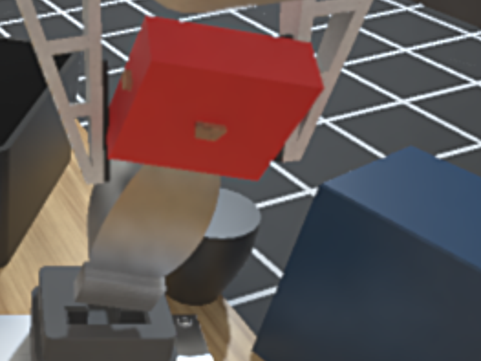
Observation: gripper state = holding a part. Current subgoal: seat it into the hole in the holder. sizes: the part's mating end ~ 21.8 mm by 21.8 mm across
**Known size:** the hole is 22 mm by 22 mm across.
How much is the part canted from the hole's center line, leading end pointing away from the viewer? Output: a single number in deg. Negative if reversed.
16

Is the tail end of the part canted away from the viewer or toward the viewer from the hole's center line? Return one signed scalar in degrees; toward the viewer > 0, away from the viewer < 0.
16

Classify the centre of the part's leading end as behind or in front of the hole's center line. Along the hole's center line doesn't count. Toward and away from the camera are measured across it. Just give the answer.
In front

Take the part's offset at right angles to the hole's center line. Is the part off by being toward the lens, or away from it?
Toward the lens, 2.7 mm.

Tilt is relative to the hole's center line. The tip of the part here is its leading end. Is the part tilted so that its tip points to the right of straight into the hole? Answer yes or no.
no

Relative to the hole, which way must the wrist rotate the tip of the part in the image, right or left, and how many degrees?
Right, 14 degrees
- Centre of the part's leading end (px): (109, 276)
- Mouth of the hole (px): (103, 299)
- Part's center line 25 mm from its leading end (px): (143, 215)
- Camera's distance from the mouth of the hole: 20.2 cm
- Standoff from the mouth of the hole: 9.7 mm
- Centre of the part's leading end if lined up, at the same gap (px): (107, 271)
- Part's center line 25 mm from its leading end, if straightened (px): (121, 195)
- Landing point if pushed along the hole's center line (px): (105, 304)
